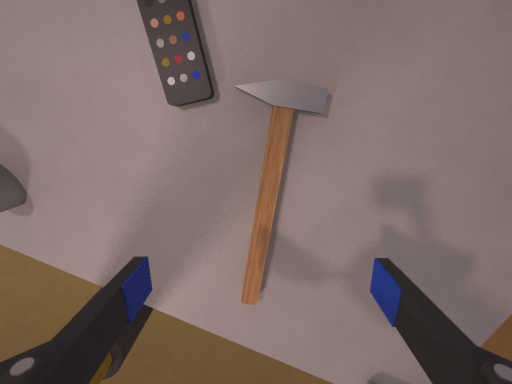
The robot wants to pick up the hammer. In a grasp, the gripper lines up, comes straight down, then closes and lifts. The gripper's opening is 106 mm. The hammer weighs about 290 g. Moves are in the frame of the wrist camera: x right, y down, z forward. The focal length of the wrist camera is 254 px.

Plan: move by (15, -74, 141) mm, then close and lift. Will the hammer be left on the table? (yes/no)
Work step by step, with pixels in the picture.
Open fingertips: (221, 158) and (324, 158)
Their height above the table: 7 mm
Way in: clear.
The fingers overlap it by 9 mm from their tips.
Width at the pads: 22 mm
Once gripped, the pads press on it head-on.
Weight: about 290 g
Center of mass: (284, 115), 43 mm horizontally from the middle of where it's gripped
The pads can hold that.
Answer: no

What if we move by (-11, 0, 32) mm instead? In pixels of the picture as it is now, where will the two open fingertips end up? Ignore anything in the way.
(153, 256) and (328, 257)

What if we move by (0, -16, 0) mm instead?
(150, 239) and (371, 240)
